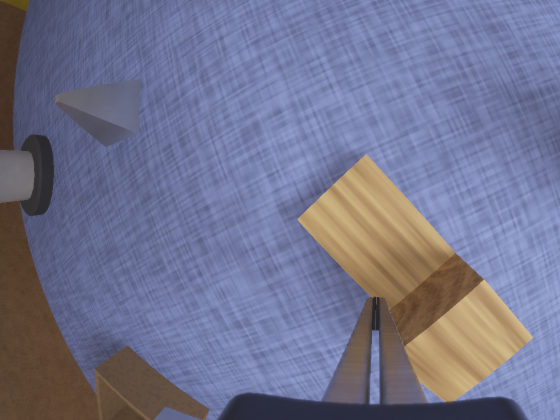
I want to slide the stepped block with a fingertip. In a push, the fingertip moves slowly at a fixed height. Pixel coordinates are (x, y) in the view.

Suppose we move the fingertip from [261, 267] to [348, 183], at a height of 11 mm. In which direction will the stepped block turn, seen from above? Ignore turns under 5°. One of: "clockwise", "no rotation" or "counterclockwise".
clockwise
